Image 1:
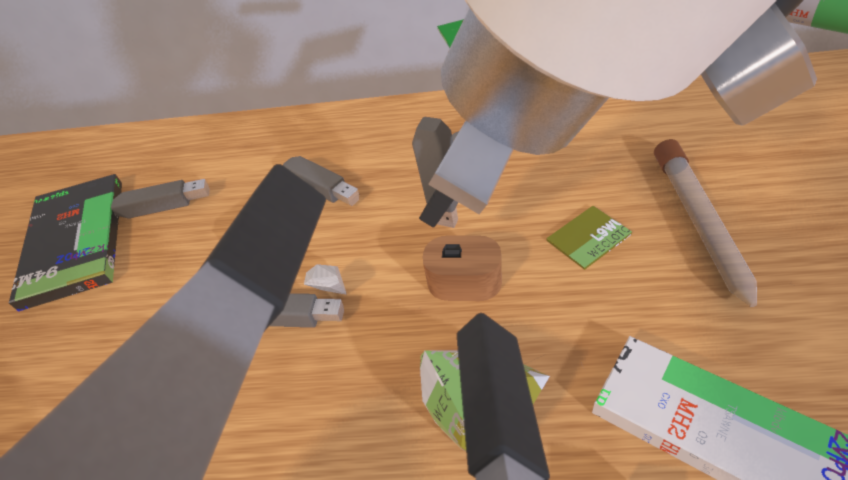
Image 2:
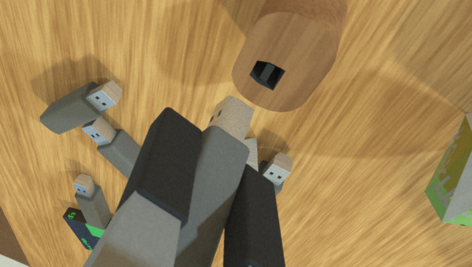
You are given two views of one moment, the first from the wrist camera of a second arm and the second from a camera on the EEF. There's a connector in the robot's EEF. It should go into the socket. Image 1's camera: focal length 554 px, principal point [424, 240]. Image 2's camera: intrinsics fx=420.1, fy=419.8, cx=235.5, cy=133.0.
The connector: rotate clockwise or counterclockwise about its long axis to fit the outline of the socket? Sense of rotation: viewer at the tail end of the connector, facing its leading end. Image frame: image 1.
Counterclockwise
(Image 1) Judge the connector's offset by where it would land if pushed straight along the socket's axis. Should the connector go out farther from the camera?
No
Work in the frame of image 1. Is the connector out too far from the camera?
Yes
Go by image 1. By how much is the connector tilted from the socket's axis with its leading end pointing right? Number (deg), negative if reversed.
2.8
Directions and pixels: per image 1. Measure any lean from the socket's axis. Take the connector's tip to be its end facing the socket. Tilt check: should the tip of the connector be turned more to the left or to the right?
left
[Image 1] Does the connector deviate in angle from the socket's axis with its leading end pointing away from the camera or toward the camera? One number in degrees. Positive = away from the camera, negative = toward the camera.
2.0
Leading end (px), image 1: [448, 220]
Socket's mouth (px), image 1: [452, 250]
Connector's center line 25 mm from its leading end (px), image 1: [440, 178]
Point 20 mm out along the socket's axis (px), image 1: [448, 219]
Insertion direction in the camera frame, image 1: [0.12, 0.66, 0.74]
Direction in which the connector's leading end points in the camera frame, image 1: [0.17, 0.62, 0.76]
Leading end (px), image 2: [234, 107]
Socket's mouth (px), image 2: [266, 74]
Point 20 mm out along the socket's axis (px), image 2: [244, 126]
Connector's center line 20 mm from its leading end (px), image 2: [208, 172]
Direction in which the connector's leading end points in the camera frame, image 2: [0.29, -0.77, 0.58]
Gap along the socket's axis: 15 mm
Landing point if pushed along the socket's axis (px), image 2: [252, 68]
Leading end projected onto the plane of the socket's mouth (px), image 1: [451, 243]
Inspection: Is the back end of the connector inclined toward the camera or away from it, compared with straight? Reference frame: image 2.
The back end is inclined 2.6° away from the camera.
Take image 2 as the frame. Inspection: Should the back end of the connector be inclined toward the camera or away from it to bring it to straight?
The back end should be inclined 2.6° toward the camera.
